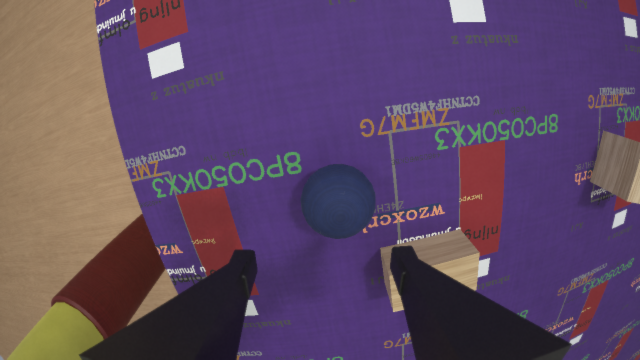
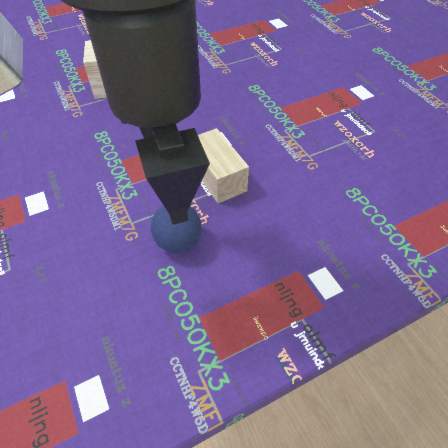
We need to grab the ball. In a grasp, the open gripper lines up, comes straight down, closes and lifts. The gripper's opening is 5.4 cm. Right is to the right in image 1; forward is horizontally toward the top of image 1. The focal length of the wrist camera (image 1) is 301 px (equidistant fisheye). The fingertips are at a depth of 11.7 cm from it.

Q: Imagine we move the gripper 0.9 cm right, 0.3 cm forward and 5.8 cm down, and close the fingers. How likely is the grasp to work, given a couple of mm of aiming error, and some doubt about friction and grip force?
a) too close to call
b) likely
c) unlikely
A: a

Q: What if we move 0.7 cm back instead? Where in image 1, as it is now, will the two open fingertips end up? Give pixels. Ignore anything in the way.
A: (258, 274) and (388, 271)

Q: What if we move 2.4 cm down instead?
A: (265, 232) and (380, 230)
